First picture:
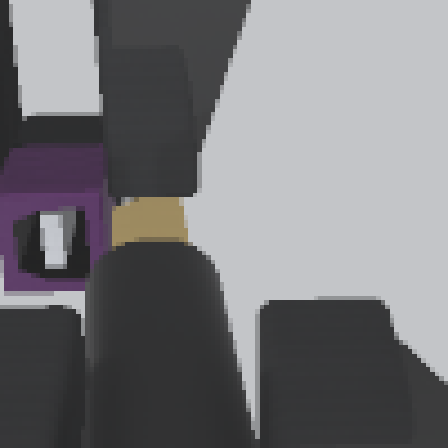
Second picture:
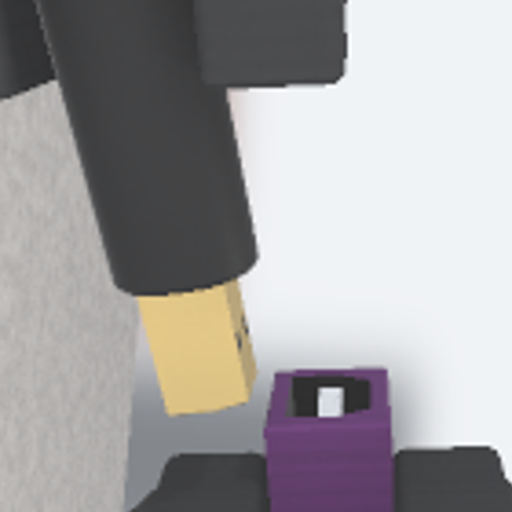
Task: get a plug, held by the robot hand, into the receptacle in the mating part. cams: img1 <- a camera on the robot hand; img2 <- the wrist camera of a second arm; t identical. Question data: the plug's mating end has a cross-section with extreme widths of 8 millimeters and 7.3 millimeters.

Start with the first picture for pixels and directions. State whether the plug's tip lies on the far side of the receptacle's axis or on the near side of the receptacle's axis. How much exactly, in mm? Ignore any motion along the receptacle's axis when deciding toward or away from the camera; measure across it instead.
Near side, 4.8 mm
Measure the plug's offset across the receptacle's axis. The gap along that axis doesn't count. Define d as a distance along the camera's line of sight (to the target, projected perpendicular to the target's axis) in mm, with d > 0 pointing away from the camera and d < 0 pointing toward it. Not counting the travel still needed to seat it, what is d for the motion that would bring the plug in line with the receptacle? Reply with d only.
4.8
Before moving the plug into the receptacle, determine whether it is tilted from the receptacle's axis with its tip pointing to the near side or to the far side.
Far side
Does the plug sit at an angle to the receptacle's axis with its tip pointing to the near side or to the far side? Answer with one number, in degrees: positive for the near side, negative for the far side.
-2
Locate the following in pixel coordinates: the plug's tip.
(146, 230)
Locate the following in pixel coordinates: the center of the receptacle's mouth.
(51, 245)
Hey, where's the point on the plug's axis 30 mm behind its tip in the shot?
(165, 403)
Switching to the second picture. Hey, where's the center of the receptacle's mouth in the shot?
(329, 394)
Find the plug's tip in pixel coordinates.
(215, 392)
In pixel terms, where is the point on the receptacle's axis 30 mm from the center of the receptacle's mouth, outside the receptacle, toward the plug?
(311, 69)
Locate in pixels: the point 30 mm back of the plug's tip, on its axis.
(138, 59)
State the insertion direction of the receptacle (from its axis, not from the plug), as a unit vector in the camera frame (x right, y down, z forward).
[0.05, 0.90, 0.43]
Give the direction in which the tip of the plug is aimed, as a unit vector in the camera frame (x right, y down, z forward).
[0.15, 0.89, 0.42]
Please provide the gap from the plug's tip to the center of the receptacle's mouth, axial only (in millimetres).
1.8 mm
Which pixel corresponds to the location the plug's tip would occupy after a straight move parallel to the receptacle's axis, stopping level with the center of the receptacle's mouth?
(217, 409)
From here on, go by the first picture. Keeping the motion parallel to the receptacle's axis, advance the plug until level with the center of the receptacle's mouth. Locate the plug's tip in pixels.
(147, 222)
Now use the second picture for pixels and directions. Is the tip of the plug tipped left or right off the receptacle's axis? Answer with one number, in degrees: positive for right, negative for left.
+6
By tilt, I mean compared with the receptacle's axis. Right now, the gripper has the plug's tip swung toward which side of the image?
Right
